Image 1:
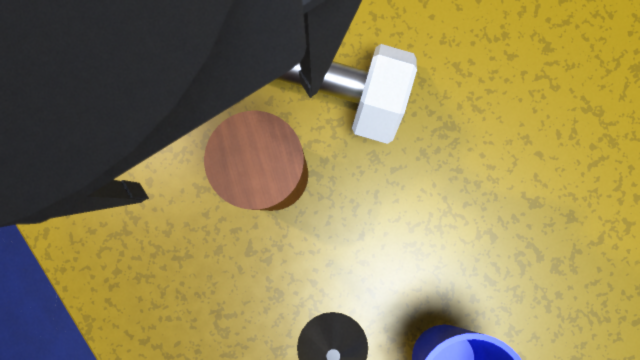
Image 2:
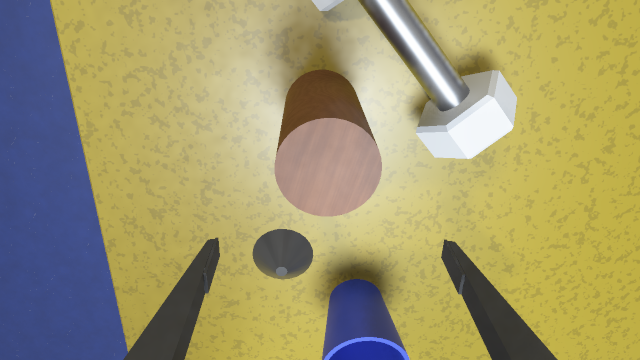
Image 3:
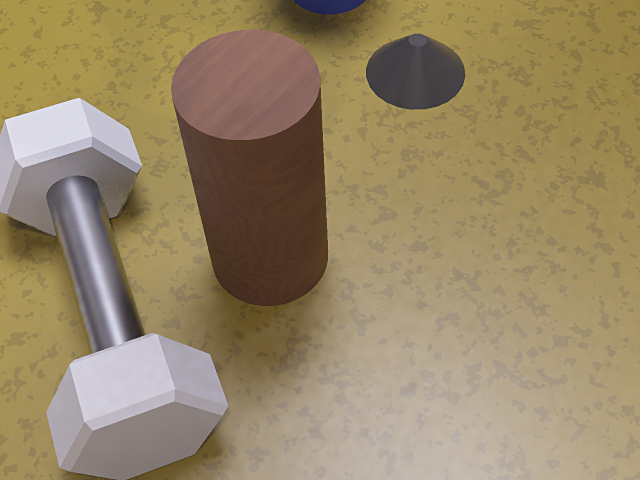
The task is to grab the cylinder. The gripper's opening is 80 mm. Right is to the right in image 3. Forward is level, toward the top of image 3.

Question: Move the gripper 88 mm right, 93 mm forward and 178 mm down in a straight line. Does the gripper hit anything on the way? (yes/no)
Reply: no
